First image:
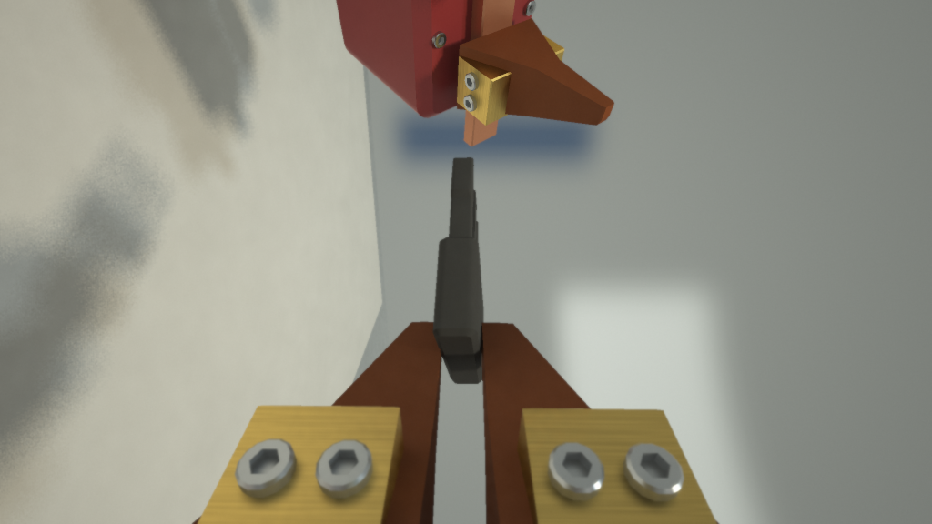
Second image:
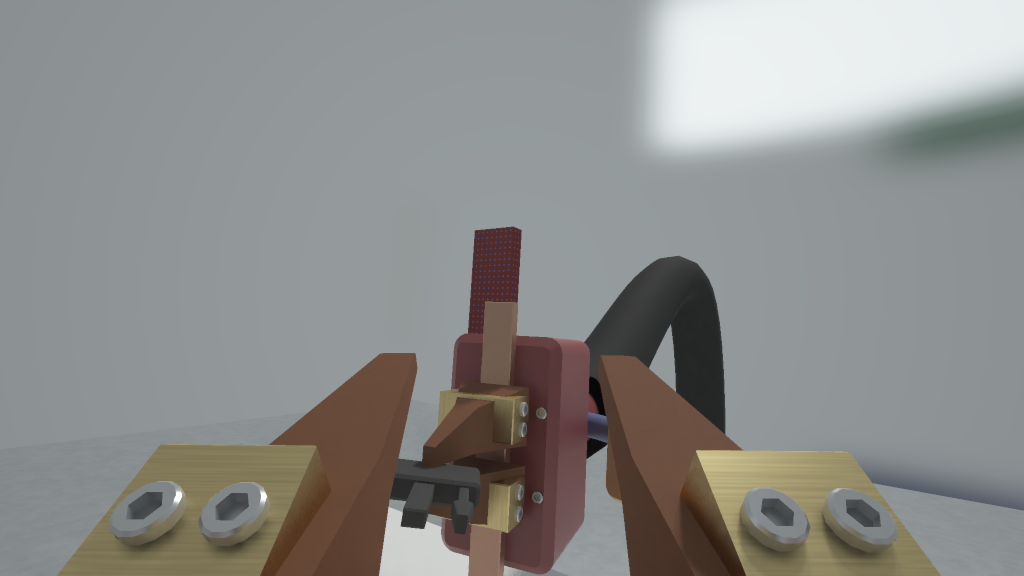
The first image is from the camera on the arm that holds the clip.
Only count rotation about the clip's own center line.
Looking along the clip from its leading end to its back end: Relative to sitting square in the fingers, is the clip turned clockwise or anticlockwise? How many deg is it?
5° clockwise
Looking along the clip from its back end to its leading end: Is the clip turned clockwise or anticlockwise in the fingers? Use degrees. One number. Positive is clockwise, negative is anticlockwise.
-5
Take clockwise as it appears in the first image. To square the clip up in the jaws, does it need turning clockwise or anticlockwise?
clockwise
